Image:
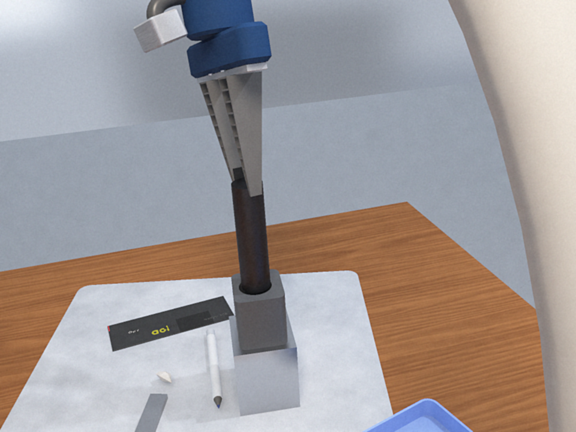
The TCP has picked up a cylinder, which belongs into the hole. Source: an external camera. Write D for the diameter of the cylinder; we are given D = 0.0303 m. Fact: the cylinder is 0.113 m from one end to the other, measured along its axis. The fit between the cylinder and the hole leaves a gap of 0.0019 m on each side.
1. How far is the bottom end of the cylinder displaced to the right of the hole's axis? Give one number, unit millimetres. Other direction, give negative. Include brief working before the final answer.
Lower end at (256, 284), hole at (255, 285)
Gap along the axis ≈ 0.3 mm
Pushed straight in, it lands at (256, 285)
Its miss has a component of 0.9 px to the right
Scale that way ≈ 0.97 px/mm
Offset = 0.9 / 0.97 = 0.9 mm
Answer: 0.9

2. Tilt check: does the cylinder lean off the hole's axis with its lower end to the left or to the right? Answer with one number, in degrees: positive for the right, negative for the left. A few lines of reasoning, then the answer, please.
Lower end at (256, 284)
50 mm back along its center line: (252, 242)
If it were straight, that would be at (252, 242)
The difference has a component of 0.1 px to the left
At about 1.01 px/mm, that's 0.1 / 1.01 = 0.1 mm
Its back end leans asin(0.1 / 50) = 0° that way
Answer: 0

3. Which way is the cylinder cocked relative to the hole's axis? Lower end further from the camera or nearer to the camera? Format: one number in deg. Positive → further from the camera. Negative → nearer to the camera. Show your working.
If it were straight, the cylinder would be seen about 58° from end-on
It's seen about 58° from end-on
Its back end leans 58 - 58 = 0°
Answer: 0
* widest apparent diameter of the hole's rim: 33 px
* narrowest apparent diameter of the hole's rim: 18 px
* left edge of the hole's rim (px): (238, 287)
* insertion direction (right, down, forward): [0.05, 0.90, 0.43]
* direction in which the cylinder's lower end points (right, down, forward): [0.05, 0.90, 0.42]
